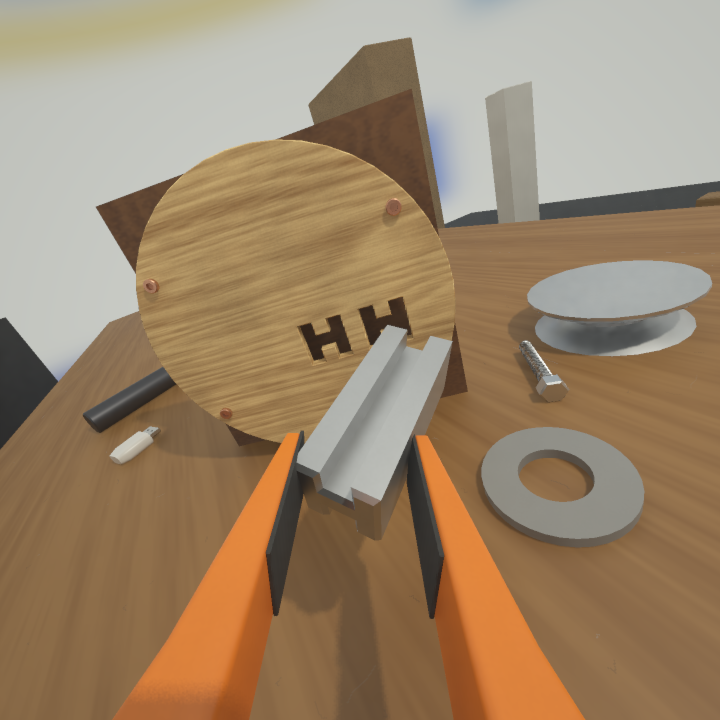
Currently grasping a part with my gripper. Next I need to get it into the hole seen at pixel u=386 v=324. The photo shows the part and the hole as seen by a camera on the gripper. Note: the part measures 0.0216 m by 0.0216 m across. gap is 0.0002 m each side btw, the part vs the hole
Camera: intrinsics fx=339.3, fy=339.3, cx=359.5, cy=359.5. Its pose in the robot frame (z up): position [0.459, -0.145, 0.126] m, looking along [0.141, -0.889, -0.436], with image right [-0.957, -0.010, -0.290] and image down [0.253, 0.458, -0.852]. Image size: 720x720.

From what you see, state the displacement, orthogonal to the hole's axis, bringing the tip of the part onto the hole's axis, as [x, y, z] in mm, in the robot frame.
[9.6, 0.0, -5.7]
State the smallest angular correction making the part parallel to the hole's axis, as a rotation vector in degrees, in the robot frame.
[8, 0, 29]
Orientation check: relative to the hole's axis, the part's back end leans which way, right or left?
left
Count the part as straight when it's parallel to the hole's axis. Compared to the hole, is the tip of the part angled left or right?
Right.
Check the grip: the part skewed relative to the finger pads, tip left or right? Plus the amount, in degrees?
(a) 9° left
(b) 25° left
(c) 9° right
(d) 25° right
d
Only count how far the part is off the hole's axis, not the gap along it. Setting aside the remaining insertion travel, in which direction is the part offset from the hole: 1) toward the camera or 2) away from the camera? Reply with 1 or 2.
1
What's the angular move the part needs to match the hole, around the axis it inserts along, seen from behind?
18 degrees counterclockwise
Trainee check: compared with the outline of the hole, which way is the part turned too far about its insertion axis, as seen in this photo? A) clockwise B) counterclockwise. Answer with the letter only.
A
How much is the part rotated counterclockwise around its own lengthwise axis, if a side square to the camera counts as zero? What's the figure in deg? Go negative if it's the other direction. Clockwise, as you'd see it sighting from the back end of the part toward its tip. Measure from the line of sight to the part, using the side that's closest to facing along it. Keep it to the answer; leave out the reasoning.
17
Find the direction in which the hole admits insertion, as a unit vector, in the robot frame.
[0.00, -1.00, 0.00]
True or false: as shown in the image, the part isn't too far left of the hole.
True
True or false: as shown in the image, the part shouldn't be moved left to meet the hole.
False
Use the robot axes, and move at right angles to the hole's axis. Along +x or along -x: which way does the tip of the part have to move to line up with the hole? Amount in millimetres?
9.6 mm +x
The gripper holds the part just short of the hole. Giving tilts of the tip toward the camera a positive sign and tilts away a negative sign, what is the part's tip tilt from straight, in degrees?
+9°
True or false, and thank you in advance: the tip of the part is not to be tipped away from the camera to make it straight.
False
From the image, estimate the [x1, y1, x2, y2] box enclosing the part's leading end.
[391, 328, 449, 381]
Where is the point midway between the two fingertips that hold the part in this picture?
(357, 457)
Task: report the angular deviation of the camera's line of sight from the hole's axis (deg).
22
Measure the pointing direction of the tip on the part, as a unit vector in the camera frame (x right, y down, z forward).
[0.44, -0.63, 0.64]
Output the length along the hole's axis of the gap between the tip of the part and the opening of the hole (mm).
50.4
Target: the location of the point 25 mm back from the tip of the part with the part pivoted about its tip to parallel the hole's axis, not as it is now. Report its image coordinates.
(430, 395)
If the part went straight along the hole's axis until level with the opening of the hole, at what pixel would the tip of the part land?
(402, 308)
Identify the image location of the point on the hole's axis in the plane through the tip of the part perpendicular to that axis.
(394, 376)
